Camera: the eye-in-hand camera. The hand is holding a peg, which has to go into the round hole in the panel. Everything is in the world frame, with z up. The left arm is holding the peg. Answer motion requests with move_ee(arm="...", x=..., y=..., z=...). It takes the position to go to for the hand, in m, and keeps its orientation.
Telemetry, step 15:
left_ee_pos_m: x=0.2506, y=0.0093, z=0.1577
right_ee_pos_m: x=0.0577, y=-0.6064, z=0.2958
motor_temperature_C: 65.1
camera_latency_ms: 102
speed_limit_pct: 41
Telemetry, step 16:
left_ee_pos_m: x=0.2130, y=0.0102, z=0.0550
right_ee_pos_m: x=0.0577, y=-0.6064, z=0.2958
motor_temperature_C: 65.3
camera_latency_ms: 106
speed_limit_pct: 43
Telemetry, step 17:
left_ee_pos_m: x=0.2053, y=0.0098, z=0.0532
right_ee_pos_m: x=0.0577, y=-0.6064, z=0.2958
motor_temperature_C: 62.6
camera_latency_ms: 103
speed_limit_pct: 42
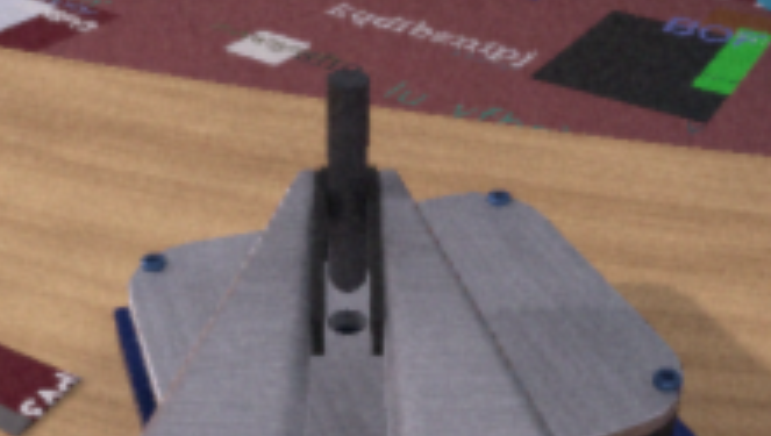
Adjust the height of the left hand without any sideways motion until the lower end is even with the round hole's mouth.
move_ee(arm="left", x=0.2053, y=0.0098, z=0.0469)
